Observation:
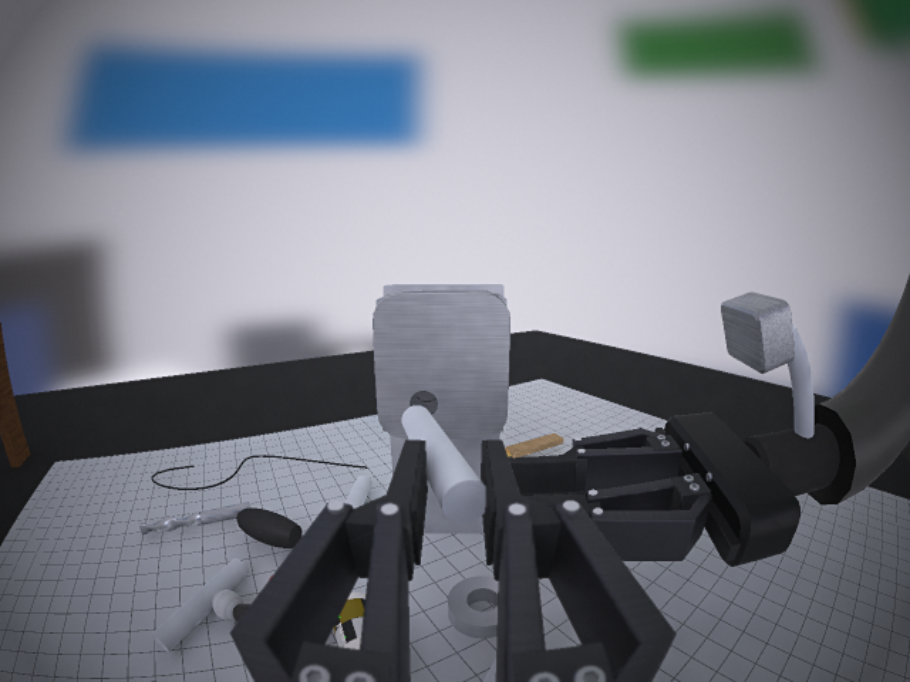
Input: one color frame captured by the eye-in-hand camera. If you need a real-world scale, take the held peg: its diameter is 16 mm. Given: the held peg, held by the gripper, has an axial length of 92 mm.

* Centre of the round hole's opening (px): (423, 404)
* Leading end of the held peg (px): (416, 419)
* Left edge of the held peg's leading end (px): (402, 417)
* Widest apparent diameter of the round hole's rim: 28 px
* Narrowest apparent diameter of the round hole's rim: 26 px
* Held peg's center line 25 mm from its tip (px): (425, 434)
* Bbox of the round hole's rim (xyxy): [409, 390, 437, 416]
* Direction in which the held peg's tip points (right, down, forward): [-0.26, -0.10, 0.96]
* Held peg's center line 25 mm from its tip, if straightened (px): (411, 439)
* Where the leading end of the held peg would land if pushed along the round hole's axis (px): (419, 406)
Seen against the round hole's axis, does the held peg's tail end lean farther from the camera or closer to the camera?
Closer
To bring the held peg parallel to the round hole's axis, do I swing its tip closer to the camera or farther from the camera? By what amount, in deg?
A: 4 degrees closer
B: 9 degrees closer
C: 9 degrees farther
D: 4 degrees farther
B
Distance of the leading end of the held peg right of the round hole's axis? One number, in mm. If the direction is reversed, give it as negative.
-2
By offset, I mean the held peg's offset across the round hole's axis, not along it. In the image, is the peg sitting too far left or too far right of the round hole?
Left
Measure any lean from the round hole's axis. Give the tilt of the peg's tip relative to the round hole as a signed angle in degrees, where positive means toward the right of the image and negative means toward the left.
-14°
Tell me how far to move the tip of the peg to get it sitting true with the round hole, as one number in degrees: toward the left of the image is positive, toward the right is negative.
-14°
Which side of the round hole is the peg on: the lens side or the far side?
the far side
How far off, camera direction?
2 mm too far from the camera.
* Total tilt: 16 degrees
